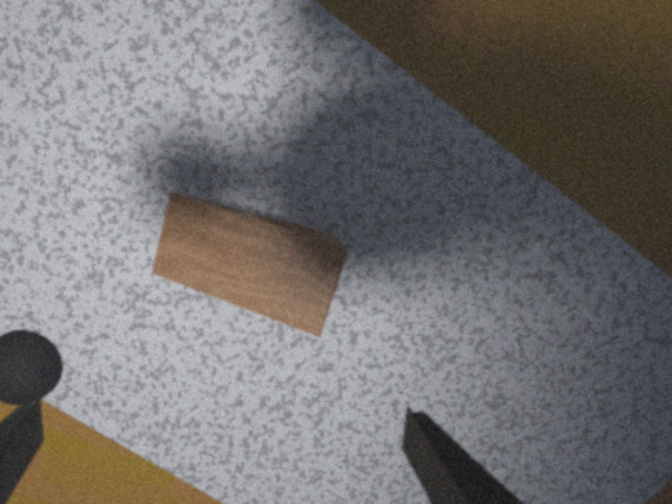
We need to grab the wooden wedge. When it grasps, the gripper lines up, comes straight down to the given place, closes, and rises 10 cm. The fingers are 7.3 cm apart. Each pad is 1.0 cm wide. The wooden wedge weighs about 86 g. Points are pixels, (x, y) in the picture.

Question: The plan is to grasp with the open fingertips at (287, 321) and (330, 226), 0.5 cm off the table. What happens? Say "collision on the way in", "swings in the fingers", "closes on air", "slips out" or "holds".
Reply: holds
